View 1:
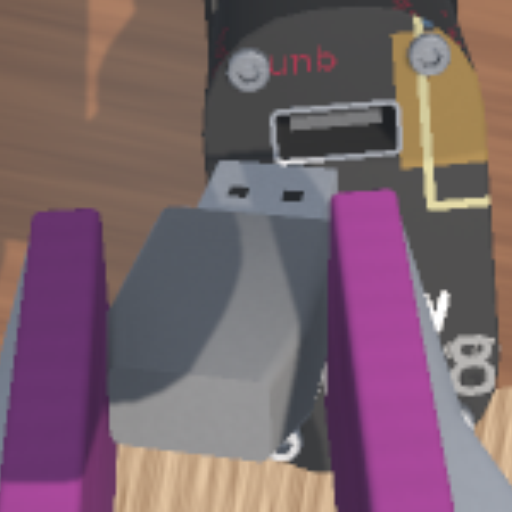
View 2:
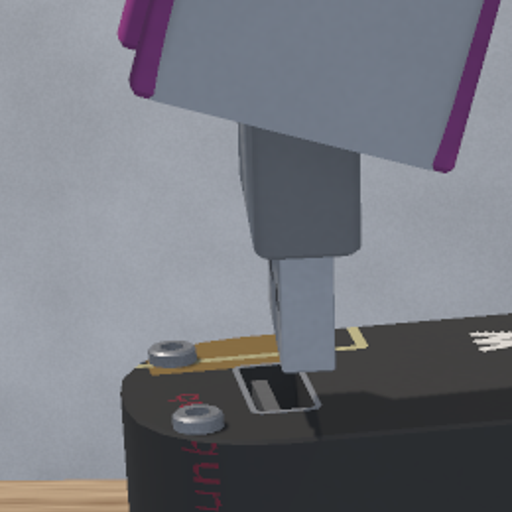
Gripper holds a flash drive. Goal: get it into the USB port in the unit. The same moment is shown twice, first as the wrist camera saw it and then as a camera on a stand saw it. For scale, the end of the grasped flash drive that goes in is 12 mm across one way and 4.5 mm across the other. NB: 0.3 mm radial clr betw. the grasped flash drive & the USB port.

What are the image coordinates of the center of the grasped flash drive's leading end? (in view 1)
[278, 183]
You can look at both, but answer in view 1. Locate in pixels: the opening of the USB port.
[336, 132]
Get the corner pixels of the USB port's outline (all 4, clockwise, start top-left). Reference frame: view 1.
[274, 114], [395, 104], [398, 149], [278, 160]
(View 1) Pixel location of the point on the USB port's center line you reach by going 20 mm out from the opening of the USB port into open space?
[348, 239]
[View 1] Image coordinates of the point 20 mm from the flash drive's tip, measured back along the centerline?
[229, 309]
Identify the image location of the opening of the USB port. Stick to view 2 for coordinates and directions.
[276, 387]
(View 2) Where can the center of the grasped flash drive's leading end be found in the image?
[301, 338]
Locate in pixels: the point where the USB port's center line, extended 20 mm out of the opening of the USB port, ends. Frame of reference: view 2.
[261, 167]
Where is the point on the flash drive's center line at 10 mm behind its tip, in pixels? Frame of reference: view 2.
[299, 235]
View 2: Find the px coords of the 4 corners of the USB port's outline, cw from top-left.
[237, 368], [294, 363], [316, 407], [257, 412]
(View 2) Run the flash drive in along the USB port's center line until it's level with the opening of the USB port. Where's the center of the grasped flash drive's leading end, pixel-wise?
[306, 408]
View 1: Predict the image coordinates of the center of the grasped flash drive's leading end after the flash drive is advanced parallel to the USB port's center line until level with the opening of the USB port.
[278, 152]
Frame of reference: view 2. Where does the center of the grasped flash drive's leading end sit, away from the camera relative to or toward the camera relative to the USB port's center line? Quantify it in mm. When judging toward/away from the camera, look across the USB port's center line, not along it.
Toward, 6.0 mm
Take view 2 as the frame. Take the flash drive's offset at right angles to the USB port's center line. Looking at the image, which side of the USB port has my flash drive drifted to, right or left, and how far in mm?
Right, 2.5 mm
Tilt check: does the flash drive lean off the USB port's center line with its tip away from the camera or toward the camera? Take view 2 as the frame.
Away
